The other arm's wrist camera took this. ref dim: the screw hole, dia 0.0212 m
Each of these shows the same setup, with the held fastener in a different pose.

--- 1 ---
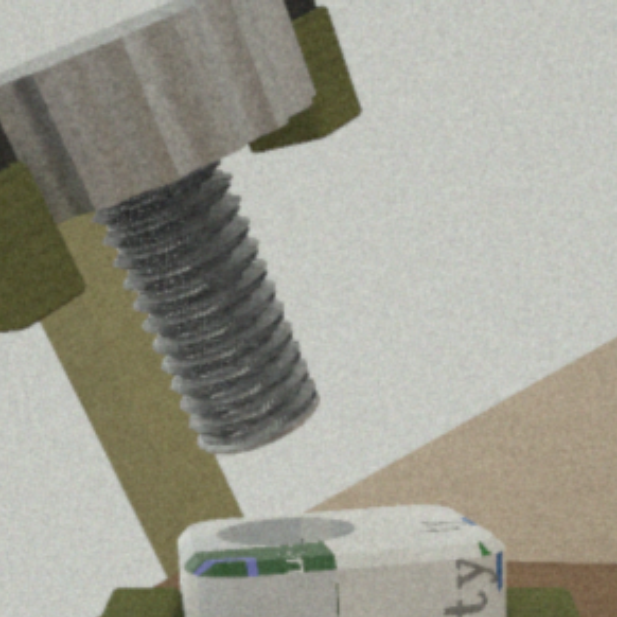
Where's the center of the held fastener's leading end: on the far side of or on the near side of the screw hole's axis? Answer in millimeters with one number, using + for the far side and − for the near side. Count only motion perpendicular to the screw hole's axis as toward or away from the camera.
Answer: 0
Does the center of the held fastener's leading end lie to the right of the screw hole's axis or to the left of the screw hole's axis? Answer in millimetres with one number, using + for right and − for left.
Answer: -3

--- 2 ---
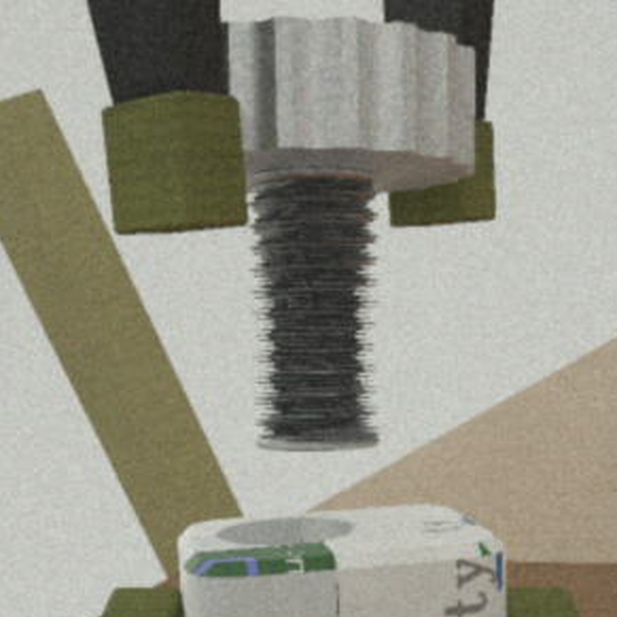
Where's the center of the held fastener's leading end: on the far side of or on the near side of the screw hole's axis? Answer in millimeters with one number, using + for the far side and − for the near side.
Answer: 5
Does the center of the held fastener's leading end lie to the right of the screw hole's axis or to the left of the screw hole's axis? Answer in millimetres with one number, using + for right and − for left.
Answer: 5

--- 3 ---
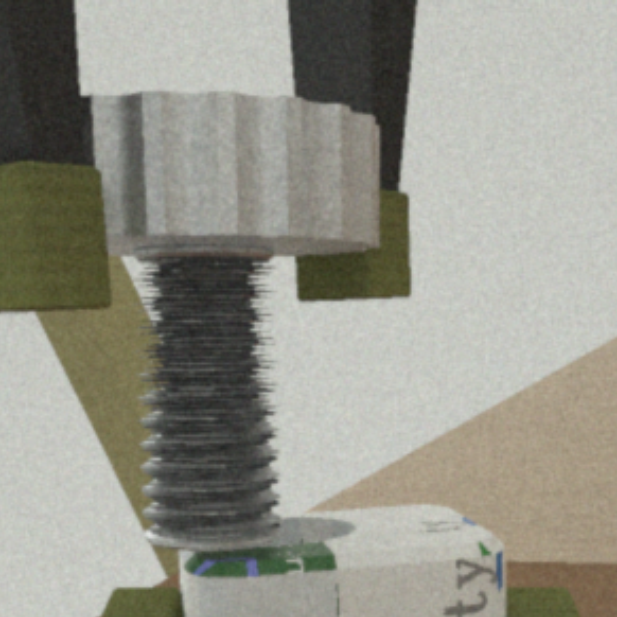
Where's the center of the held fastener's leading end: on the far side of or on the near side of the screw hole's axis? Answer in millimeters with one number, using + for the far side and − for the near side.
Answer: -9
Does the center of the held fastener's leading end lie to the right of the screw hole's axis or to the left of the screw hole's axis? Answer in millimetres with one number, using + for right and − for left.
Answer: -11

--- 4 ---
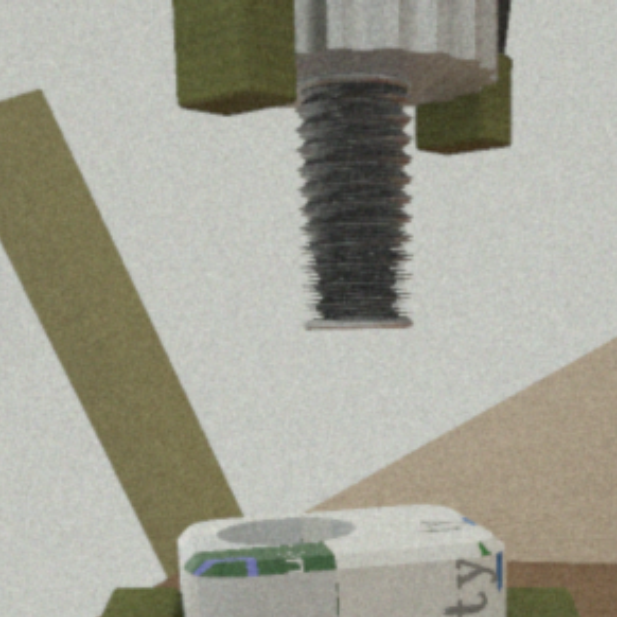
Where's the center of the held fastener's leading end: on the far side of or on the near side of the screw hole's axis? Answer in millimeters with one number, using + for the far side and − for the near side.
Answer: 29
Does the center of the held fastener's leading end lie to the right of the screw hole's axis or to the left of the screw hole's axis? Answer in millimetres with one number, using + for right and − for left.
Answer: 13

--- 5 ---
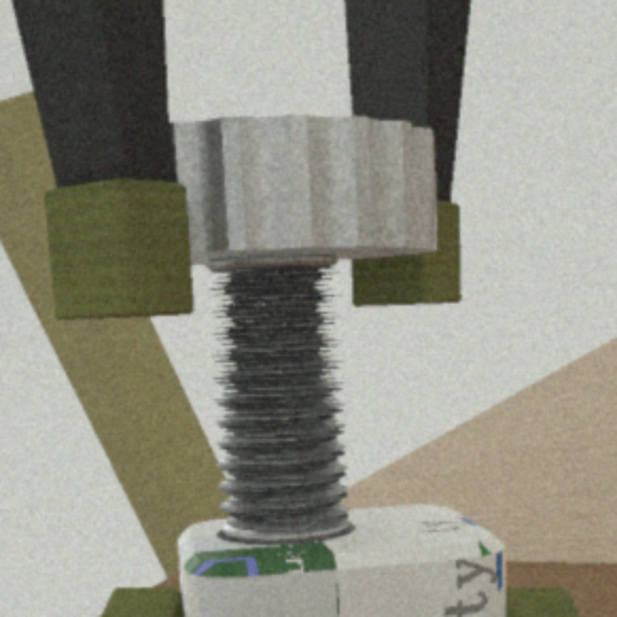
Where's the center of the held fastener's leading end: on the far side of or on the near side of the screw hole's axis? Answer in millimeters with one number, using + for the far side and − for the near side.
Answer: 0
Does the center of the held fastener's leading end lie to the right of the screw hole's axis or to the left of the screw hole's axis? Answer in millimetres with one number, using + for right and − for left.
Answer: 0

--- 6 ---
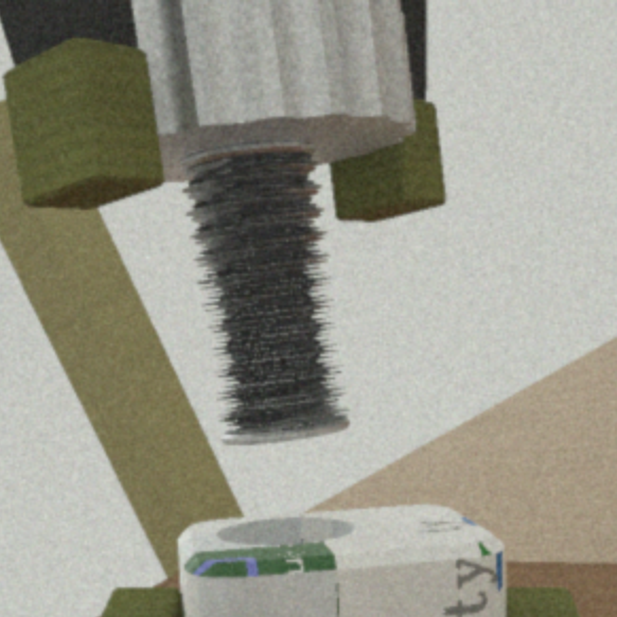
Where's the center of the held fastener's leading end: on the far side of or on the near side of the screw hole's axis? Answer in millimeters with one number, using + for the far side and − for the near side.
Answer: -2
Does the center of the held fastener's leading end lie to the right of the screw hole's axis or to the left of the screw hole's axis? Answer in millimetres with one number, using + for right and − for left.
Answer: 1

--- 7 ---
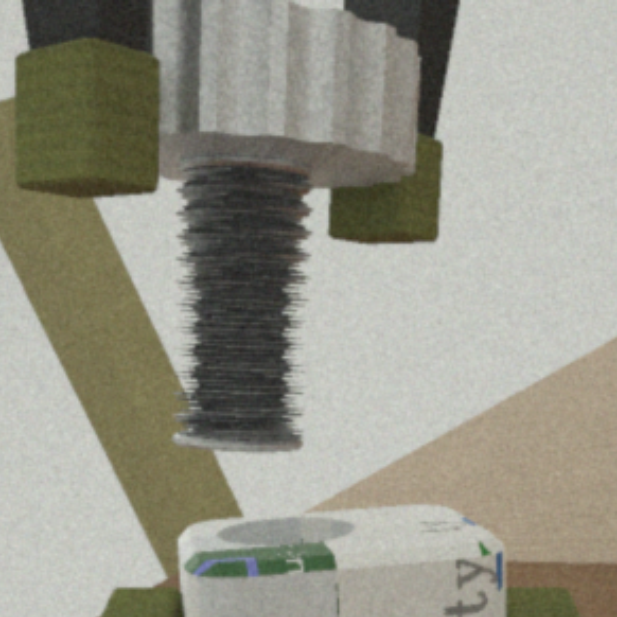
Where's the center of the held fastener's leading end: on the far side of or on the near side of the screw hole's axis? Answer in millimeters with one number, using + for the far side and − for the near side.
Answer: -1
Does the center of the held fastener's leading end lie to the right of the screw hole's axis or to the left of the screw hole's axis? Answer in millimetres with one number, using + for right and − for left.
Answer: -6

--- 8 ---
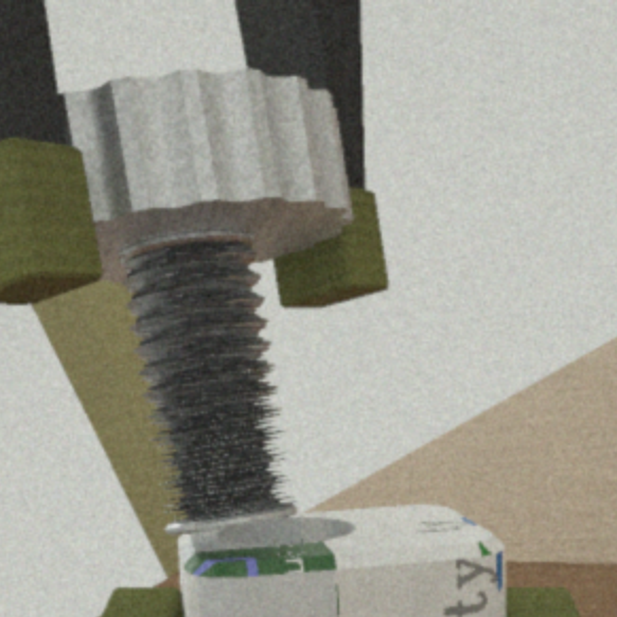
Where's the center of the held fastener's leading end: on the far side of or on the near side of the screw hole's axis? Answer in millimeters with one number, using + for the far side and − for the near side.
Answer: -8
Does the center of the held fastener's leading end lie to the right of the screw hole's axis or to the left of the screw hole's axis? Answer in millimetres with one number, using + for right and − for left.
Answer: -8
